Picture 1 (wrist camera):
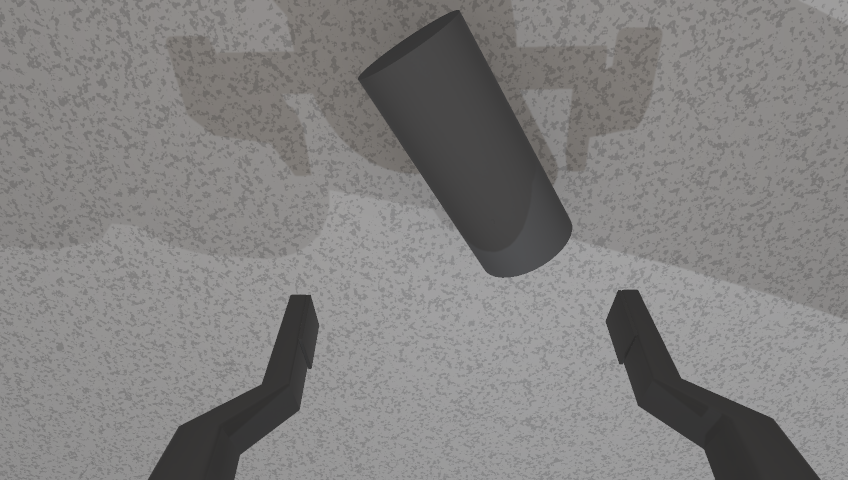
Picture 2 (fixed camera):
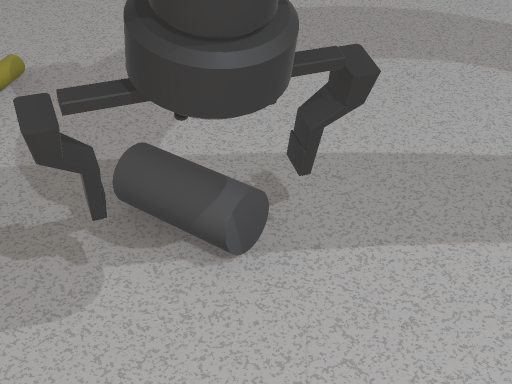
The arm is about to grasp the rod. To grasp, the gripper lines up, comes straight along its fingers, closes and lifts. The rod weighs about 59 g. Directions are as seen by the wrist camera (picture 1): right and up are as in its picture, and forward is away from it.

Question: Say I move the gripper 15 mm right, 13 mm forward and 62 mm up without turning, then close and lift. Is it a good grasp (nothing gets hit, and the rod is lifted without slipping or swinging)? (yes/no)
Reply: yes
